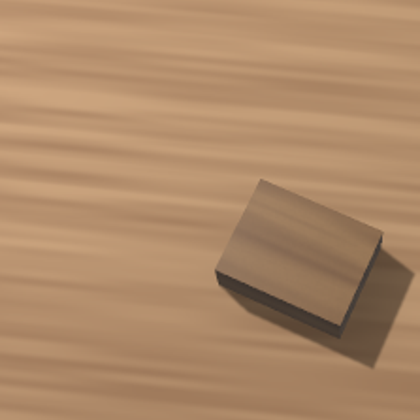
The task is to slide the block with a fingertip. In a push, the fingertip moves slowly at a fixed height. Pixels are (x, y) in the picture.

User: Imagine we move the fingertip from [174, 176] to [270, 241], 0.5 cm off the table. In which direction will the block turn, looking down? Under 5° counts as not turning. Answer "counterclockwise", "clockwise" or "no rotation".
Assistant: no rotation

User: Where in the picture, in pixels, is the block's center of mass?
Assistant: [299, 258]

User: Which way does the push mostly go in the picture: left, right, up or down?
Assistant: right
